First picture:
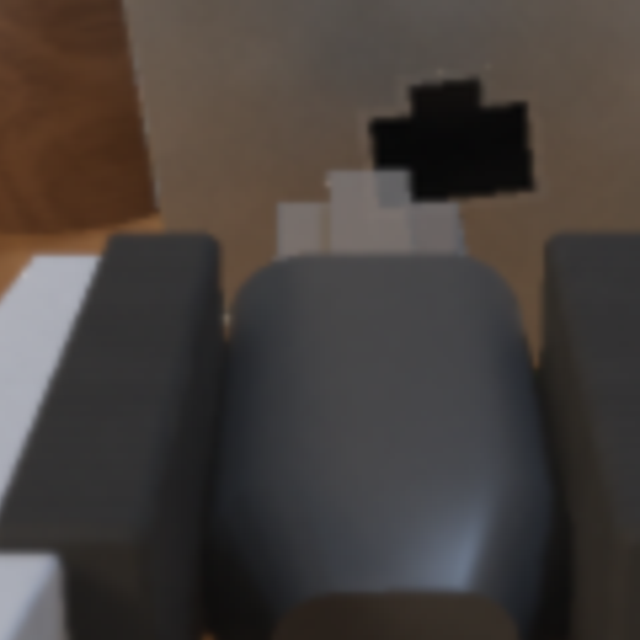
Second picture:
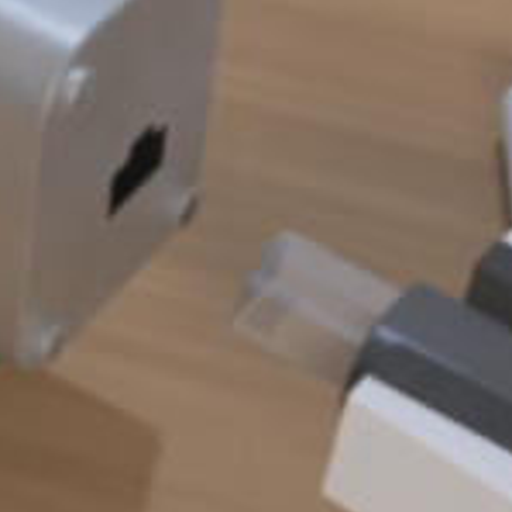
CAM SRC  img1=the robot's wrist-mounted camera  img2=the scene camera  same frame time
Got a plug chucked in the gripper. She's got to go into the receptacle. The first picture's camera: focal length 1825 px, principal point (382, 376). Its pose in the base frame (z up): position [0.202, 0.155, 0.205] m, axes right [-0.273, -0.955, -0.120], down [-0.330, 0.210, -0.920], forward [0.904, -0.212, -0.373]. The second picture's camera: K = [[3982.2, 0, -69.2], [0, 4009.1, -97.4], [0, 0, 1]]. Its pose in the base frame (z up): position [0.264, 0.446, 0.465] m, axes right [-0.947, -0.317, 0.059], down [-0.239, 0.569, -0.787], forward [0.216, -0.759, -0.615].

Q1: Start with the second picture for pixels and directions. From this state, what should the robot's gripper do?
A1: Tilt the plug's rear end 2 degrees up in the image and 5 degrees towards the camera, pivoting on its leading end. Twist it 7 degrees counterclockwise, as seen from its rear end. Shift the plug 5 mm up in the image and 4 mm away from the camera. Then push it straight in.
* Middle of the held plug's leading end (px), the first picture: (368, 248)
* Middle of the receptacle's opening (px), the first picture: (452, 155)
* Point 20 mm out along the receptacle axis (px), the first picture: (461, 235)
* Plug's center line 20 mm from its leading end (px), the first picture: (377, 386)
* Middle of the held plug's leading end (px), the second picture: (260, 278)
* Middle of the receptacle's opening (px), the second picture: (137, 170)
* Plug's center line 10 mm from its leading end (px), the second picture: (339, 322)
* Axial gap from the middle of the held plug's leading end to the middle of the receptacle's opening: 20 mm
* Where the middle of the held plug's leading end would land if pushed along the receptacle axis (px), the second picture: (107, 201)
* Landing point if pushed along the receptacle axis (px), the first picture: (370, 167)
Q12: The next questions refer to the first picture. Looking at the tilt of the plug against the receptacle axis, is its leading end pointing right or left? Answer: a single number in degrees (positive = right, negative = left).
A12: -2
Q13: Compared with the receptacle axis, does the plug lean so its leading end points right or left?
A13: Left
